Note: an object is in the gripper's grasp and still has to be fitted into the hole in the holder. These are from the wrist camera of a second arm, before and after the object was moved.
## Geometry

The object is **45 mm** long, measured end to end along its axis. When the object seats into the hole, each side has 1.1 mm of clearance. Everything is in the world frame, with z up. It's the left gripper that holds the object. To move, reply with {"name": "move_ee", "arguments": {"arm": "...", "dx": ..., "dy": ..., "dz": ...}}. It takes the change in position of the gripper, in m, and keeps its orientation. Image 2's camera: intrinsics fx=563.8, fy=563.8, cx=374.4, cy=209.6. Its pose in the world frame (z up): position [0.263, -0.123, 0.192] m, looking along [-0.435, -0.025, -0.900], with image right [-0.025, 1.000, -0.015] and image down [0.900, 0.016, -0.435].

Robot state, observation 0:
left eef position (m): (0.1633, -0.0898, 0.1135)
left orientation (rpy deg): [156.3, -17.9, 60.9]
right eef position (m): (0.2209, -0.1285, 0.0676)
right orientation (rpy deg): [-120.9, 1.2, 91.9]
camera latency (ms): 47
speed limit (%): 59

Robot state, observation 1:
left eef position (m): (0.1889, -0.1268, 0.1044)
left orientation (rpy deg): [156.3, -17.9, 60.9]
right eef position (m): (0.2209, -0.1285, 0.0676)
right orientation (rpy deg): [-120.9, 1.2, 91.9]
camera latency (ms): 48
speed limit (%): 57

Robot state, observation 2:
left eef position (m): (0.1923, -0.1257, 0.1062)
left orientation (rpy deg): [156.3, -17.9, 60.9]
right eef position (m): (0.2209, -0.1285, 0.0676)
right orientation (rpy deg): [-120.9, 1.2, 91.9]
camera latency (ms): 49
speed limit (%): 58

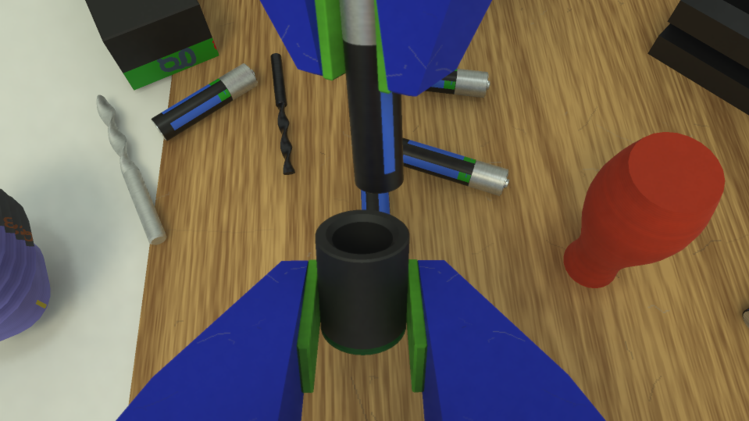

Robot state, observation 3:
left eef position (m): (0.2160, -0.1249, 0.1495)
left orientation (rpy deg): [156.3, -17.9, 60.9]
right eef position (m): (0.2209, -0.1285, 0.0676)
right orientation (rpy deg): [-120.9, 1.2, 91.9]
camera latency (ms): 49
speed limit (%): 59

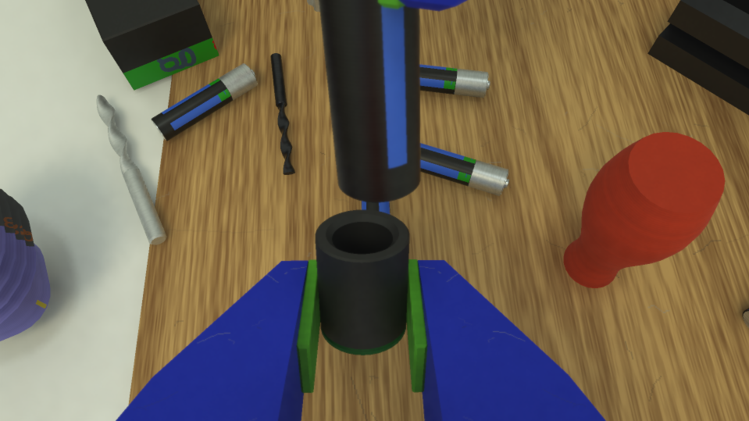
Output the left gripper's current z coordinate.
0.1495
